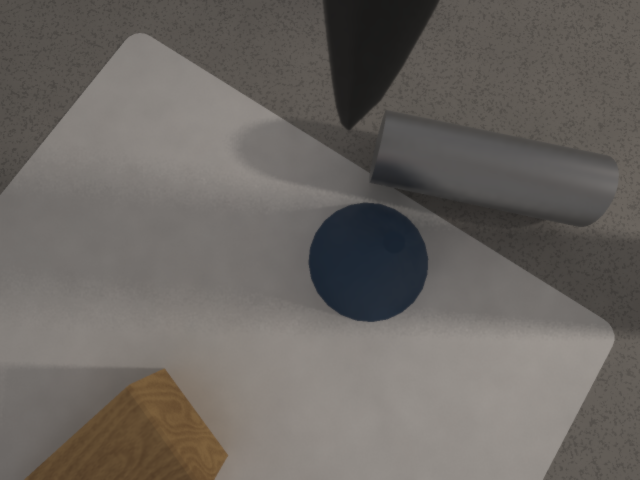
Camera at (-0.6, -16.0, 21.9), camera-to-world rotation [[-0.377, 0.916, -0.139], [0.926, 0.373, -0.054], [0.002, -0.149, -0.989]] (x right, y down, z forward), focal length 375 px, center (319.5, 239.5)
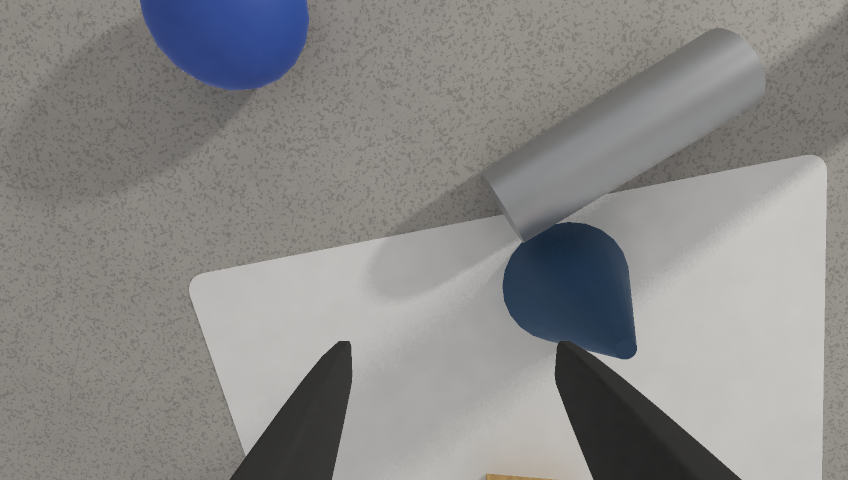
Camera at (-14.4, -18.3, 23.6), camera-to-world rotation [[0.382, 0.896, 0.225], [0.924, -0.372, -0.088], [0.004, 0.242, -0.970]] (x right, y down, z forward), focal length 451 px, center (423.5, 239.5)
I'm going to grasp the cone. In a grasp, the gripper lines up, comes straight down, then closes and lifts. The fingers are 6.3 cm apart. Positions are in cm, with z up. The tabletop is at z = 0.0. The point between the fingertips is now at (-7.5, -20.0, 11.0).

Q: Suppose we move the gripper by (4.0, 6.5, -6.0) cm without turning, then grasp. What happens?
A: It's held firmly, and lifts cleanly.

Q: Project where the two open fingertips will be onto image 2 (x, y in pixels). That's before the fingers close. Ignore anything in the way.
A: (543, 316) and (685, 317)

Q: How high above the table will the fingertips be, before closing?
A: 5.0 cm

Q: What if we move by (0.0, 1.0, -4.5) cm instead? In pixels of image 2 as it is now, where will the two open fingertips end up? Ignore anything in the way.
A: (390, 296) and (546, 296)

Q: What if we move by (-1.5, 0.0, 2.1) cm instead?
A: (314, 351) and (560, 352)
